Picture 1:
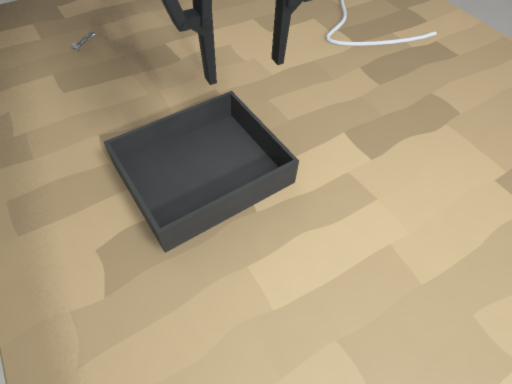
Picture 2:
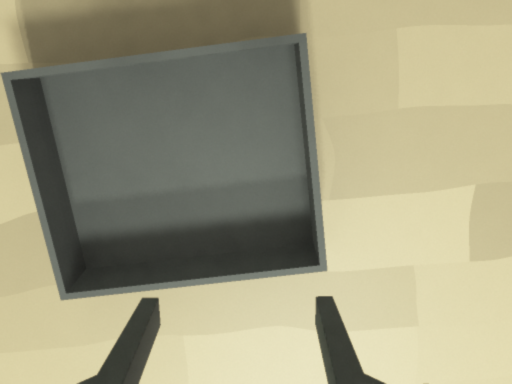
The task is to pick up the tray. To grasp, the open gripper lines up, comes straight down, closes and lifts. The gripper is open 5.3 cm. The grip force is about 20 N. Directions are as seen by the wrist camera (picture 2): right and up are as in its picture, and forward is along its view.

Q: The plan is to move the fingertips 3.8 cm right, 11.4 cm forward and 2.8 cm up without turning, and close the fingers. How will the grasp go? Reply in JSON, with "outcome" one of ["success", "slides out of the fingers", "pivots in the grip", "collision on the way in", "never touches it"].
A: {"outcome": "success"}
